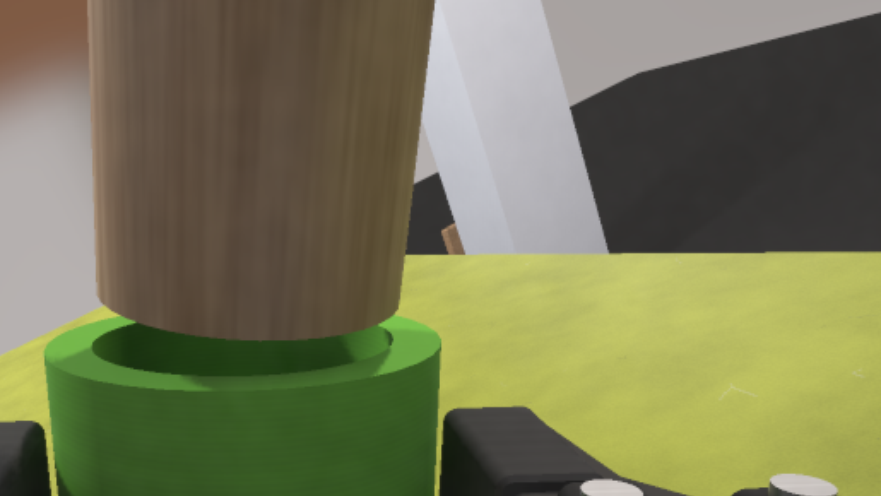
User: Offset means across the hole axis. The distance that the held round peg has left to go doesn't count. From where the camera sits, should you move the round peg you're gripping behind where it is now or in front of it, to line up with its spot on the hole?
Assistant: Behind
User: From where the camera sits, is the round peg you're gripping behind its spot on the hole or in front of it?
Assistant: In front
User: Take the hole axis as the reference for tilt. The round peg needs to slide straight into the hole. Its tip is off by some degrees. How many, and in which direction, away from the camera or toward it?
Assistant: 7 degrees, away from the camera.
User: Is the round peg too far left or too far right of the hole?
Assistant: right
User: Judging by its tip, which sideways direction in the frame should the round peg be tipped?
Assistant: Right
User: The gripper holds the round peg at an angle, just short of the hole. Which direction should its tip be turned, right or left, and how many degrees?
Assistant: Right, 4 degrees
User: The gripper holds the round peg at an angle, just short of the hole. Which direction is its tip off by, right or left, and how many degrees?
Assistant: Left, 4 degrees
